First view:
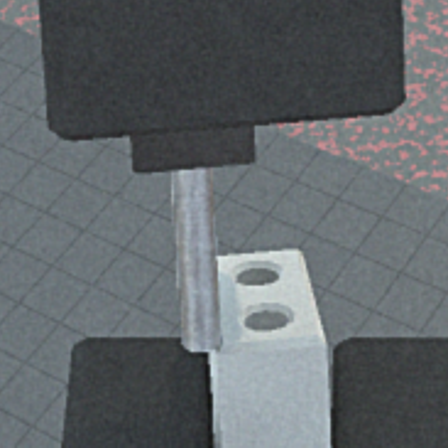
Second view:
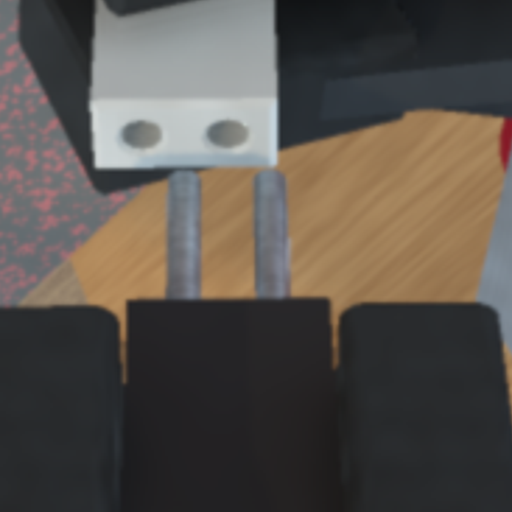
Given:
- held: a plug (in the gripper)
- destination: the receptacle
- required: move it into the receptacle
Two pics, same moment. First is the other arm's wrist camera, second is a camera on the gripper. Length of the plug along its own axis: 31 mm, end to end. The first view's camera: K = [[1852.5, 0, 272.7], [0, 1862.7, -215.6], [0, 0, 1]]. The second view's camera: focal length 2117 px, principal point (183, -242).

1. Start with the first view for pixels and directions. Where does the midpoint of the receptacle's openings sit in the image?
(261, 294)
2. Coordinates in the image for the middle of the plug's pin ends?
(199, 319)
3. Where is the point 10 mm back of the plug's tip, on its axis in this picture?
(188, 142)
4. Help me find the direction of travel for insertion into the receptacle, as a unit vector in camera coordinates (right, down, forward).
[0.05, 0.98, 0.21]
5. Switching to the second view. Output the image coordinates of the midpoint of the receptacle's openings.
(184, 138)
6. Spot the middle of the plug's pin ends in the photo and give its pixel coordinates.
(226, 180)
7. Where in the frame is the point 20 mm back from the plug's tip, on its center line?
(230, 474)
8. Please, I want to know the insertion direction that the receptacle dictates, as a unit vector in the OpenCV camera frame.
[0.01, -0.61, 0.79]
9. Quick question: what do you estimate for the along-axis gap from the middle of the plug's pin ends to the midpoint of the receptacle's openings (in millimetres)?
0.2 mm
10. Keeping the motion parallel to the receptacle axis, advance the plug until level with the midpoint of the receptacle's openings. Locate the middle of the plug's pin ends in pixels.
(226, 178)
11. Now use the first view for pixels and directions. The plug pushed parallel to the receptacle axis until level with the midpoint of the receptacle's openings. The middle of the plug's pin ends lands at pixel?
(199, 321)
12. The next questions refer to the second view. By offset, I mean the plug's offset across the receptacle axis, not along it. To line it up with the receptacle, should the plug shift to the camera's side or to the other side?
the camera's side
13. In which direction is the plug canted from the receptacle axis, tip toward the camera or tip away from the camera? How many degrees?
0°
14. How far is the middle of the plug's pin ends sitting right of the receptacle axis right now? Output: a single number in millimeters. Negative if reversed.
2.5
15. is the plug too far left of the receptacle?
no
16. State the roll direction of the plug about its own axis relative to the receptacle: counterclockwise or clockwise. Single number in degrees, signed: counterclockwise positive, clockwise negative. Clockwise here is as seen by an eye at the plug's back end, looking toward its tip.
0
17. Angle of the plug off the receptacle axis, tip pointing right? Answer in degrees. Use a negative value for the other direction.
0
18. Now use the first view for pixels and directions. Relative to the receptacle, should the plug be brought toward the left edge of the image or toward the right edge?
It should be brought toward the right edge.
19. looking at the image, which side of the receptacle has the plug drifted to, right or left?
left
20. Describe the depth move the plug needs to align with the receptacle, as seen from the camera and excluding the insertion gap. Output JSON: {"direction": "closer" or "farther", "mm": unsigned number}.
{"direction": "farther", "mm": 2.6}
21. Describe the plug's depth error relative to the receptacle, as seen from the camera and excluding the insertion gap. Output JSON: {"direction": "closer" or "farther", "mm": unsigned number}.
{"direction": "closer", "mm": 2.6}
